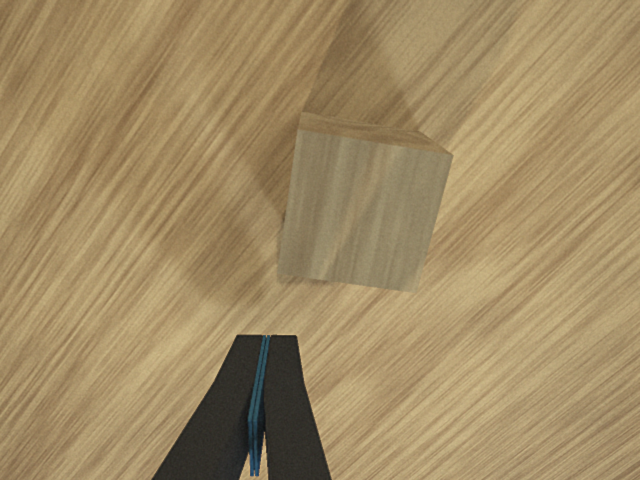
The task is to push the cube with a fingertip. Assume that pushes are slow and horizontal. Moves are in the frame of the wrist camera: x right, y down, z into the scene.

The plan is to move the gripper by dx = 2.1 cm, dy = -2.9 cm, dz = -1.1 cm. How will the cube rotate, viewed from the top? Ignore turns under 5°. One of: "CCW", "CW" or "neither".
CCW

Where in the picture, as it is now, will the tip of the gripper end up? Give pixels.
(359, 235)

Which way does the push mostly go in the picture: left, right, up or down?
up

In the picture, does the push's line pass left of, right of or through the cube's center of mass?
Right of it
